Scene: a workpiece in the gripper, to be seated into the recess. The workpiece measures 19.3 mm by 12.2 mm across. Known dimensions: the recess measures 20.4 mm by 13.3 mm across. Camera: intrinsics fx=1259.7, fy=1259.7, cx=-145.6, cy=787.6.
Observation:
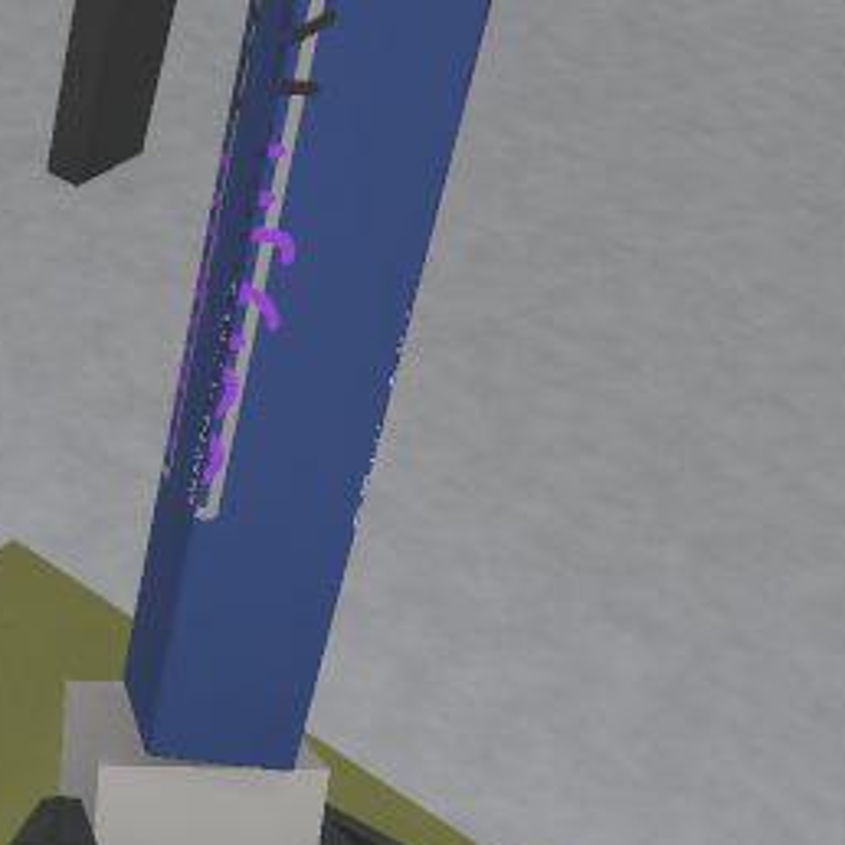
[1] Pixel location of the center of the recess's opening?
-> (183, 720)
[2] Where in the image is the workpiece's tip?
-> (201, 721)
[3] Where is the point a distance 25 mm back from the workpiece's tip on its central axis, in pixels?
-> (264, 433)
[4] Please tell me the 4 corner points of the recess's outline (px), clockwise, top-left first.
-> (96, 688), (231, 690), (286, 757), (127, 755)
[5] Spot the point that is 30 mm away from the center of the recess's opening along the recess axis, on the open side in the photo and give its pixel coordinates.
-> (217, 379)
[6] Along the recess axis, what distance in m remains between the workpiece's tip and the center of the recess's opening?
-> 0.0013 m
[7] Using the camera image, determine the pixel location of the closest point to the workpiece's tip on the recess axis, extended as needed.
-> (184, 706)
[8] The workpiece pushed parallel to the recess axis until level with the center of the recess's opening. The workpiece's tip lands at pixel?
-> (199, 735)
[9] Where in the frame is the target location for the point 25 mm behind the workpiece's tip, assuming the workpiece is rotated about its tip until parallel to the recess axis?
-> (231, 429)
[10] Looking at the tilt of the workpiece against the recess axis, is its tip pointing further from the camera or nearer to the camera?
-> Further
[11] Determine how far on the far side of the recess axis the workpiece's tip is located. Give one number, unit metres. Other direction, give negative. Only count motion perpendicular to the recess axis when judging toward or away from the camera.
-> -0.0043
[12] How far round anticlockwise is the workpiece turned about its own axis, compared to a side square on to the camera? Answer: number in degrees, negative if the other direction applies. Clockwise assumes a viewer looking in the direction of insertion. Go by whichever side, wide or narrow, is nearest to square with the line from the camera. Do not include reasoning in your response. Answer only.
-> 13.1
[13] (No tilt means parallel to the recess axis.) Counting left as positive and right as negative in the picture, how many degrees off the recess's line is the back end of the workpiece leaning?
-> -5.9°
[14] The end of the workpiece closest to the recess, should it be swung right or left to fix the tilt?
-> It should be swung right.
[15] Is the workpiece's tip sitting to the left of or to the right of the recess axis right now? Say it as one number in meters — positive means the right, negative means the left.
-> 0.0016
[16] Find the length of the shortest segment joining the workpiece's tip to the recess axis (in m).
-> 0.0045
